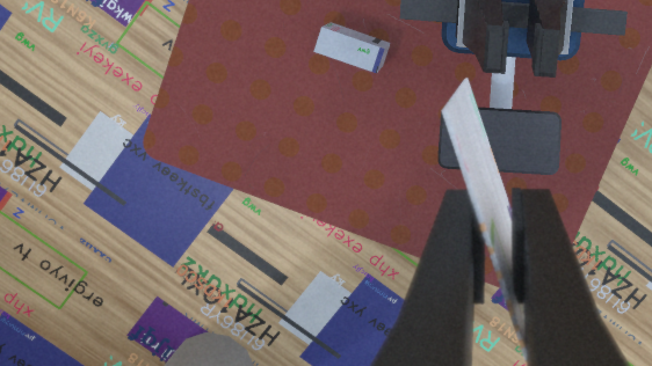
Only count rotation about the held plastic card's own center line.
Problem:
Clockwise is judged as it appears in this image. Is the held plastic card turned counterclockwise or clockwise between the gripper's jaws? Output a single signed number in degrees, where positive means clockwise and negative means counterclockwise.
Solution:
-18

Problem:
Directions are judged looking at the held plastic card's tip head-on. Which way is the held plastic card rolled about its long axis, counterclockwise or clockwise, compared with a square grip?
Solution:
Clockwise

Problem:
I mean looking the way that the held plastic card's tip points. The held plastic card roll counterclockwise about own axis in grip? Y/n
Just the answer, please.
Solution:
Yes
